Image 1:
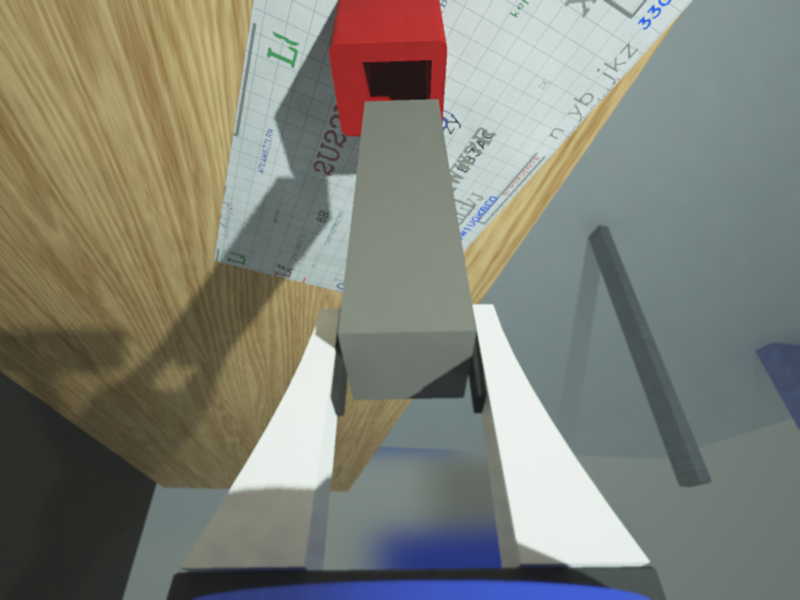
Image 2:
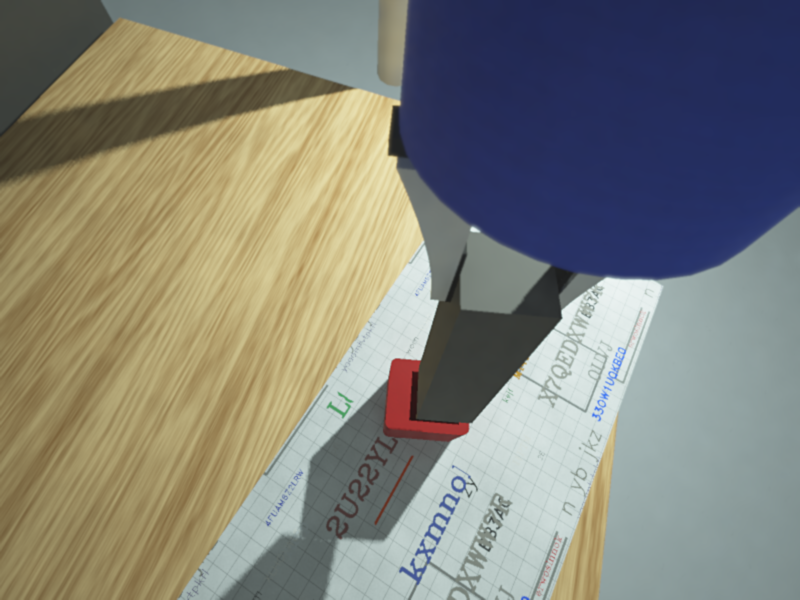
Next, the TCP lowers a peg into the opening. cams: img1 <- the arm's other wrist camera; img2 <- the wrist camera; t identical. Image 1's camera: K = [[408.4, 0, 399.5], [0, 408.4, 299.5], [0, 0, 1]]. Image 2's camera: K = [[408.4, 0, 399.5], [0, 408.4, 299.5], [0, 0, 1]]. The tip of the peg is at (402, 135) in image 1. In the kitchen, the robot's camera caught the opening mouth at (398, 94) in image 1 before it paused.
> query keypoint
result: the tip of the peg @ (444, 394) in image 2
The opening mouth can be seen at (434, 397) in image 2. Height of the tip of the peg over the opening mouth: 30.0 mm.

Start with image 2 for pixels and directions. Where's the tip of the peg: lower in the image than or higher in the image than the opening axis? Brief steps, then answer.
Leading end at (444, 394), opening at (434, 397)
Gap along the axis ≈ 30.0 mm
Pushed straight in, it lands at (437, 402)
Its miss has a component of 5.1 px down in the image
Scale that way ≈ 1.49 px/mm
Offset = 5.1 / 1.49 = 3.4 mm
=> Lower
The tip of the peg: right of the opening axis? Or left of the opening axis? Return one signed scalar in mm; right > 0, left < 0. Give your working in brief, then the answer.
Leading end at (444, 394), opening at (434, 397)
Gap along the axis ≈ 30.0 mm
Pushed straight in, it lands at (437, 402)
Its miss has a component of 1.9 px right
Scale that way ≈ 1.46 px/mm
Offset = 1.9 / 1.46 = 1.3 mm
=> 1.3
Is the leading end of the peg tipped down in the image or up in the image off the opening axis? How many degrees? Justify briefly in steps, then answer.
Leading end at (444, 394)
50 mm back along its center line: (460, 362)
If it were straight, that would be at (461, 375)
The difference has a component of 13.2 px up in the image
At about 1.96 px/mm, that's 13.2 / 1.96 = 6.7 mm
Its rear end leans asin(6.7 / 50) = 8° that way, so its leading end points down in the image
=> 8° down
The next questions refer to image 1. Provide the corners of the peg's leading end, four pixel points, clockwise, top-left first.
(365, 101), (438, 99), (435, 166), (370, 167)
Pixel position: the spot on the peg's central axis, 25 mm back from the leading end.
(403, 163)
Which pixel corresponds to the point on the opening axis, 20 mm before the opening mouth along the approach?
(398, 117)
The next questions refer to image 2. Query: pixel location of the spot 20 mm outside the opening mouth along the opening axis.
(439, 391)
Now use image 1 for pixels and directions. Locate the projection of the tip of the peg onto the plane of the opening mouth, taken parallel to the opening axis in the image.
(401, 100)
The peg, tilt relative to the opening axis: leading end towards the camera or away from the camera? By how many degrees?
8° away
